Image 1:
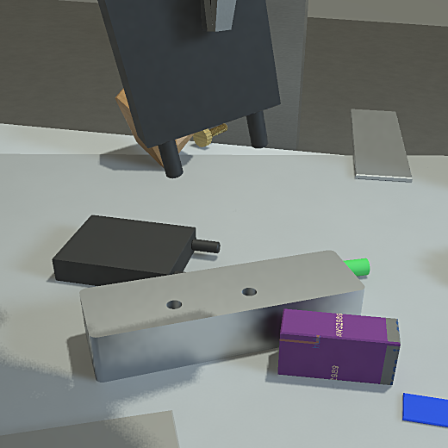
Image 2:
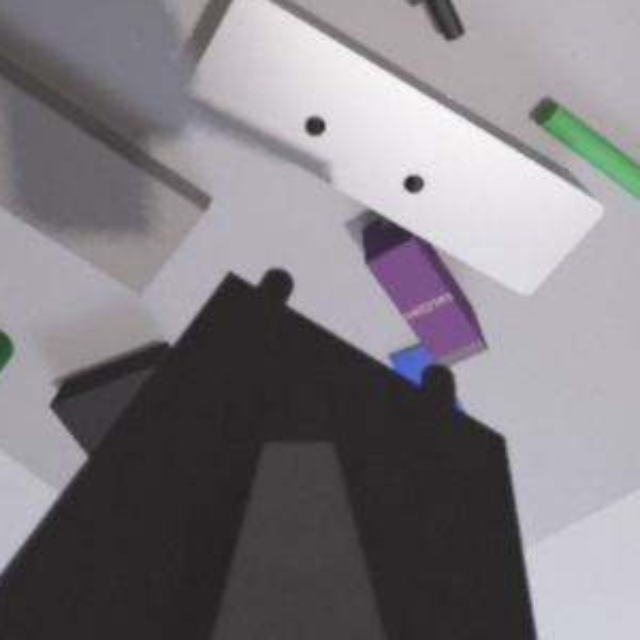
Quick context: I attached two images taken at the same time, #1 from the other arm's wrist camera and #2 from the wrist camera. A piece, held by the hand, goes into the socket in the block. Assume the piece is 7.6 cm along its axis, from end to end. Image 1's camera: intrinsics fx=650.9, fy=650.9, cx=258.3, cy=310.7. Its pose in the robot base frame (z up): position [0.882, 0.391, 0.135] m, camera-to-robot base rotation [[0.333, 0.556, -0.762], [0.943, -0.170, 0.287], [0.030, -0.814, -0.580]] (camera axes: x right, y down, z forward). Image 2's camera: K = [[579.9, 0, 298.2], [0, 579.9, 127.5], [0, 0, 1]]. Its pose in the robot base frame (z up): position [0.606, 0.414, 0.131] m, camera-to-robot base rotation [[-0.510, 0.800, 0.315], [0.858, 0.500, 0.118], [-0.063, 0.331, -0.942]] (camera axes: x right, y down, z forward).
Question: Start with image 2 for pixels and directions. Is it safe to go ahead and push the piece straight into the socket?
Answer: Not yet. Swing the piece's tail end 9° right and 8° away from the camera, pivoting on its leading end. Roll it 4° clockwise, as seen from its tail end. Shift the piece 5.0 mm right and 7.5 mm towards the camera. Then guide it straight in.
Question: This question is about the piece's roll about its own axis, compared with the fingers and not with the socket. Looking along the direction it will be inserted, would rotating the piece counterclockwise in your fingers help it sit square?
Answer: Yes
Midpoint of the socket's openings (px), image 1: [212, 298]
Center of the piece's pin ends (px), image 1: [218, 160]
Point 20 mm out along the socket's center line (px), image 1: [211, 258]
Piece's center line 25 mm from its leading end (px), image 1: [203, 93]
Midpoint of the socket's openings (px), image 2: [365, 155]
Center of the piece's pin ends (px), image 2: [357, 328]
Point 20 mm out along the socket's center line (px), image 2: [368, 184]
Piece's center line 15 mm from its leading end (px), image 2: [345, 378]
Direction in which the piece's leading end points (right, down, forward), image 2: [0.22, -0.21, 0.95]
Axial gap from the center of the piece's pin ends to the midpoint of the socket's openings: 67.0 mm
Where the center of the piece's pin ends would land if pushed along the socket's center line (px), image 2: [350, 180]
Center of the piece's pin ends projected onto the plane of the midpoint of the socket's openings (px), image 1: [219, 309]
